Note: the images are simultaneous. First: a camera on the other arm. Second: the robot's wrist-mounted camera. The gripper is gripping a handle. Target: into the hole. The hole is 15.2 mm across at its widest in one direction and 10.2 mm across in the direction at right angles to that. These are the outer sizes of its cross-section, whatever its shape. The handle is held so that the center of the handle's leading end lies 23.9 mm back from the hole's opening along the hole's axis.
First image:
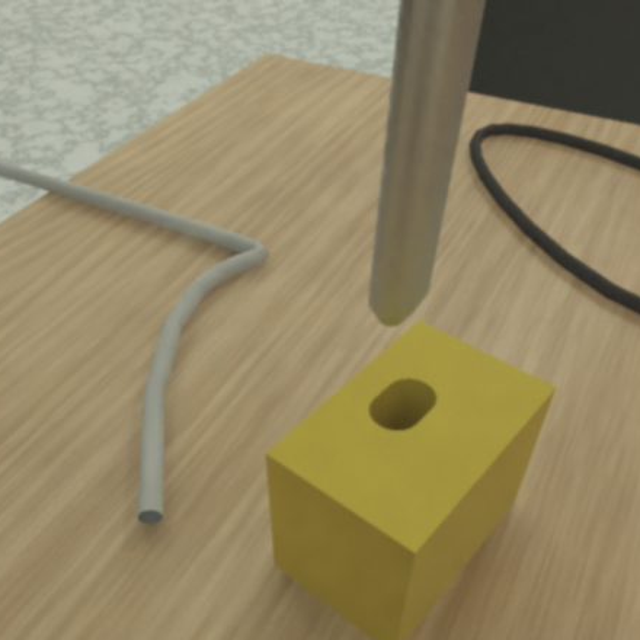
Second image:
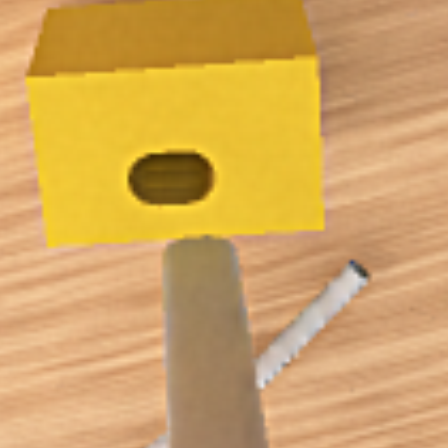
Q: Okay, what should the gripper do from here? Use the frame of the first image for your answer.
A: Swing the handle's tail end 4° away from the camera, pivoting on its leading end. Move the handle 3.2 mm right and 3.2 mm away from the camera. Then slide it straight in.
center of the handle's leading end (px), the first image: [396, 313]
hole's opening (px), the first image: [403, 403]
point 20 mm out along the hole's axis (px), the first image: [414, 322]
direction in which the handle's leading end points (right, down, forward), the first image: [-0.01, 0.63, 0.78]
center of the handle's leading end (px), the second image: [198, 247]
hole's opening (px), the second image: [171, 178]
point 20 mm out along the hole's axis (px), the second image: [170, 231]
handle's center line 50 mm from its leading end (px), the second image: [215, 415]
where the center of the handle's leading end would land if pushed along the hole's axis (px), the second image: [197, 183]
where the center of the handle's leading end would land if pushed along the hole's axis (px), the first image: [384, 413]
